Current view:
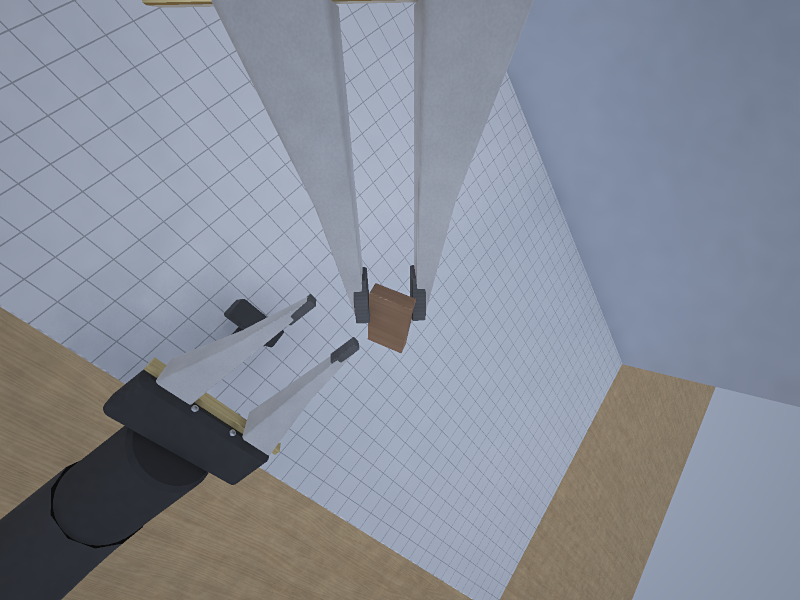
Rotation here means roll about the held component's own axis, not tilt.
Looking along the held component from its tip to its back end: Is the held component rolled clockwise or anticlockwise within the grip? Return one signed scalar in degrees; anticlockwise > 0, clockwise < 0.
26

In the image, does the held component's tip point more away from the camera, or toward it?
away

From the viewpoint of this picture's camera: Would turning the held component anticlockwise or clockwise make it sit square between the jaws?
anticlockwise

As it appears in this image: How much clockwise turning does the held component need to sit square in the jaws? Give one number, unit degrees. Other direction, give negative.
-26

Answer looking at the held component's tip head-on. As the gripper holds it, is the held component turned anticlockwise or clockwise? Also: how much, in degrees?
anticlockwise, 26°
